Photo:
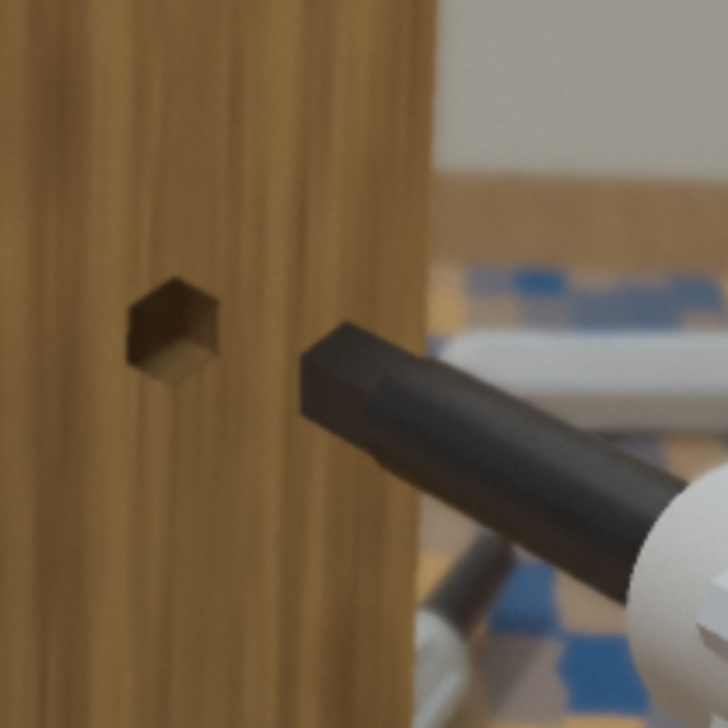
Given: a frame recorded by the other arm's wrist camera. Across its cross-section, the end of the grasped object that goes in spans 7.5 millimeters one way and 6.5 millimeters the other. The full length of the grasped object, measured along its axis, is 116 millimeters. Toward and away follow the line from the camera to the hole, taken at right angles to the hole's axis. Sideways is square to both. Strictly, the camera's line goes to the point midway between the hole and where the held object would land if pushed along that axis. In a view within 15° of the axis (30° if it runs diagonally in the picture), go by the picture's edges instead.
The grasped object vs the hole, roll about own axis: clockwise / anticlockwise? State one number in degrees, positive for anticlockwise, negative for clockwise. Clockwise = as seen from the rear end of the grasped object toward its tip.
3
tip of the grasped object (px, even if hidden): [343, 377]
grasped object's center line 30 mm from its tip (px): [595, 511]
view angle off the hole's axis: 28°
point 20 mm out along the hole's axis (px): [301, 405]
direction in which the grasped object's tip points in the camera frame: [-0.40, -0.15, 0.90]
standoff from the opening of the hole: 25.3 mm
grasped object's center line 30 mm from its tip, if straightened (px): [595, 511]
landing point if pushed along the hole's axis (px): [176, 287]
